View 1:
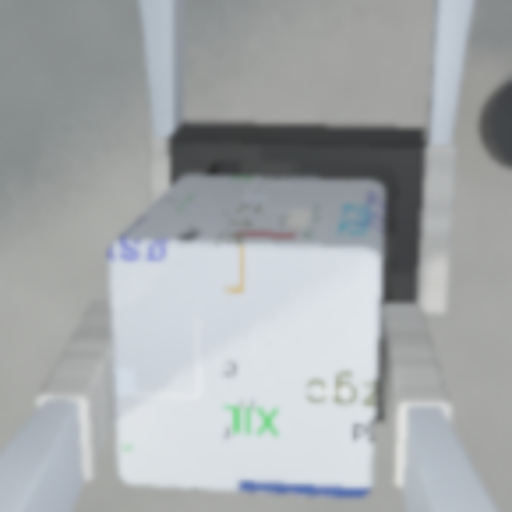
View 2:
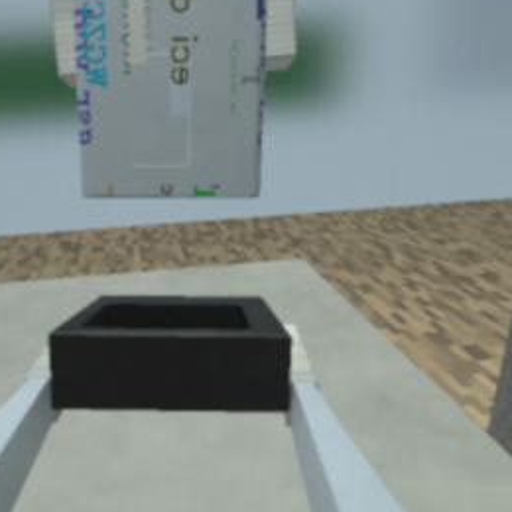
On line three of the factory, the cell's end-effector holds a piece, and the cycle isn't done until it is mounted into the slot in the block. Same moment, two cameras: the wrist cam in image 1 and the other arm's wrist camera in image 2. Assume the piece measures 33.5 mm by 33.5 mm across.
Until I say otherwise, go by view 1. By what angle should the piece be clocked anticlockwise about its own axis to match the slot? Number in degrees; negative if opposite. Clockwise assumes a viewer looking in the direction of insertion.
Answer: 0
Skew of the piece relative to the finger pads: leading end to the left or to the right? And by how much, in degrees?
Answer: right, 4°
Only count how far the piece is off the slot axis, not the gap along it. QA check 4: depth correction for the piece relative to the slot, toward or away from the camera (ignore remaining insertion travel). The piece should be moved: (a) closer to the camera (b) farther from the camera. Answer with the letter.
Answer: b
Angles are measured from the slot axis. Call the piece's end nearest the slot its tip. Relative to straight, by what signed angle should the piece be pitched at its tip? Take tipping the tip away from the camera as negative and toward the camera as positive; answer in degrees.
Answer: +3°
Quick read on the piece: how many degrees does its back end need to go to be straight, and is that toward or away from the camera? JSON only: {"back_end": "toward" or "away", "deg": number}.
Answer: {"back_end": "away", "deg": 3}
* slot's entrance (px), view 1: (300, 253)
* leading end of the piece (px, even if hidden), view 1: (278, 278)
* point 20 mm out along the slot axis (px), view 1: (290, 290)
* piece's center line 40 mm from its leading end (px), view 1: (245, 365)
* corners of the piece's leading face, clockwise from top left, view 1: (179, 177), (382, 183), (373, 375), (182, 365)
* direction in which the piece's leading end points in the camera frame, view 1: [0.11, -0.32, 0.94]
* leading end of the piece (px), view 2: (174, 196)
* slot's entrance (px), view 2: (169, 314)
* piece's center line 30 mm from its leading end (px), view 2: (174, 39)
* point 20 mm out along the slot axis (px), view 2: (169, 226)
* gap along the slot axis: 26.3 mm
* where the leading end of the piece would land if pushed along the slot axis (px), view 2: (174, 318)
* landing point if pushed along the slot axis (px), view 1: (293, 231)
